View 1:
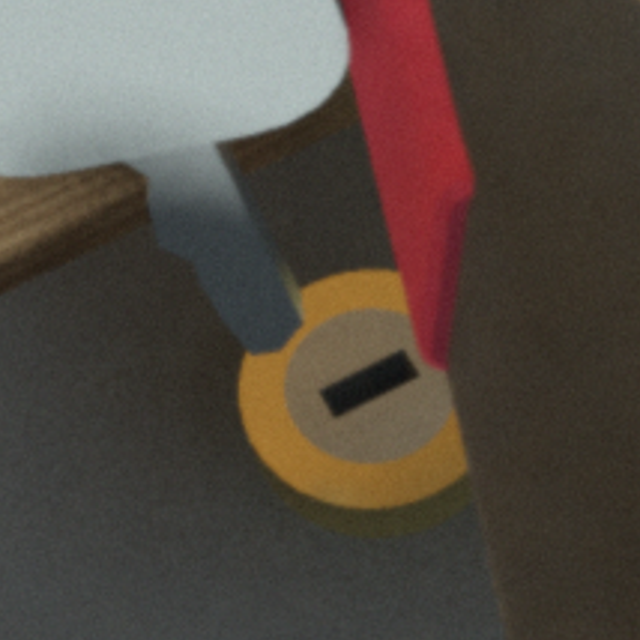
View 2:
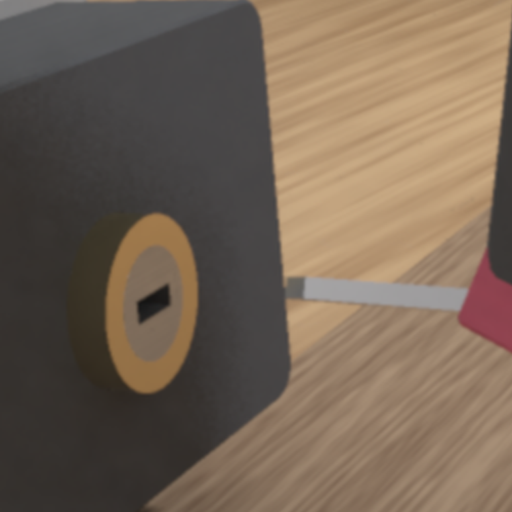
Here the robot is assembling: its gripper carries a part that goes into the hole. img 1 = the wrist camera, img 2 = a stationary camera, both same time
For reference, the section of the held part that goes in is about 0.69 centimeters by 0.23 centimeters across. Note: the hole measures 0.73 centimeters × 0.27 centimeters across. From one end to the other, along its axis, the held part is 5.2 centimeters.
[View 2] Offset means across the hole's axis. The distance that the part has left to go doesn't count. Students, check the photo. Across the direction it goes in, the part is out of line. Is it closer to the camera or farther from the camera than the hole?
Farther
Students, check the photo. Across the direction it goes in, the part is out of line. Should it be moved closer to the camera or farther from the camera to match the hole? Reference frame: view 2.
Closer
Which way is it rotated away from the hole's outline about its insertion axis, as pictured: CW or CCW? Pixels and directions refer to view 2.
CW
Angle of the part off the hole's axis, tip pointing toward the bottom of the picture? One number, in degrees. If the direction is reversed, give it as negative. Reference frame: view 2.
0
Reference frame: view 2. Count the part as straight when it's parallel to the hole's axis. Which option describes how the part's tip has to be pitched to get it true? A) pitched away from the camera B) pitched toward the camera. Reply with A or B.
A
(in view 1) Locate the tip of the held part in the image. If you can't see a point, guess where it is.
[265, 338]
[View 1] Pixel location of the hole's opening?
[369, 383]
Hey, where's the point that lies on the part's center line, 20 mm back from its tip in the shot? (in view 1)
[179, 179]
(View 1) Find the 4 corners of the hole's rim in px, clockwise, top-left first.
[318, 391], [403, 348], [421, 376], [334, 420]
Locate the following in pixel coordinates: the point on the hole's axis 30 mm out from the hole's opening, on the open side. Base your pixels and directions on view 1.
[317, 152]
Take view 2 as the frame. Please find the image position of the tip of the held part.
[288, 288]
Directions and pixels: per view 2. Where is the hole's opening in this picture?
[153, 303]
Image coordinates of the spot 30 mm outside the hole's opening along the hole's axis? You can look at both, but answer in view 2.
[406, 322]
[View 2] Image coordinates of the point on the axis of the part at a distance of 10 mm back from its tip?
[376, 294]
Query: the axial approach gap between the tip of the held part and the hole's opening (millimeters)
13
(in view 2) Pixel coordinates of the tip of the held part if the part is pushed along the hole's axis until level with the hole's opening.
[183, 281]
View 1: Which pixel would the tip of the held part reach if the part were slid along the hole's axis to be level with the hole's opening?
[292, 429]
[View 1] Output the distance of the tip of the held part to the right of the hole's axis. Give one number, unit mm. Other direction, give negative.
-6
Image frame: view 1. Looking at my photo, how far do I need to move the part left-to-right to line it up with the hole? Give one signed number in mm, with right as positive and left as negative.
+6 mm
